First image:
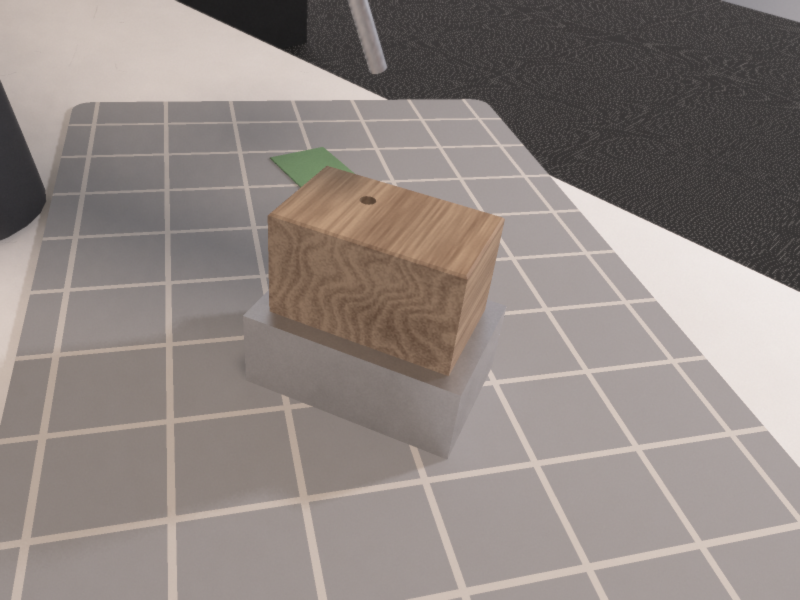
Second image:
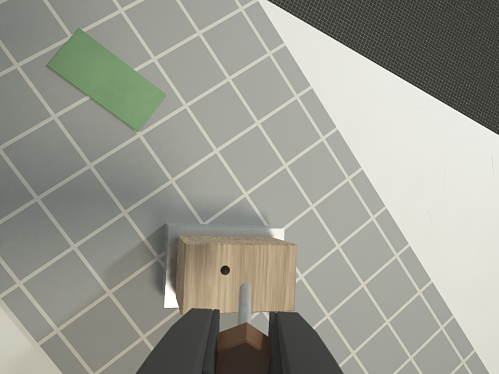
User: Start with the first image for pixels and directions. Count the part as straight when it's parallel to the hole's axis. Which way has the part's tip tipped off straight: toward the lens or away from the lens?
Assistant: Away from the lens, by 9°.
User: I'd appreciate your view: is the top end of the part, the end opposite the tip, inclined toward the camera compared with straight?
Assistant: Yes
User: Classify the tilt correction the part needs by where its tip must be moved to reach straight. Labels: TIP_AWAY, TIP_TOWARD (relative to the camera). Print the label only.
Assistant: TIP_TOWARD
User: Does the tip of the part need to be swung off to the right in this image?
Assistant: No.
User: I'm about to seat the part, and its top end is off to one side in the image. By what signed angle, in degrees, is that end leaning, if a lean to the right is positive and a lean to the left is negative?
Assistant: -20°
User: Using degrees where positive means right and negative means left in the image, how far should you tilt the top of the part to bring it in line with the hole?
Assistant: 20°
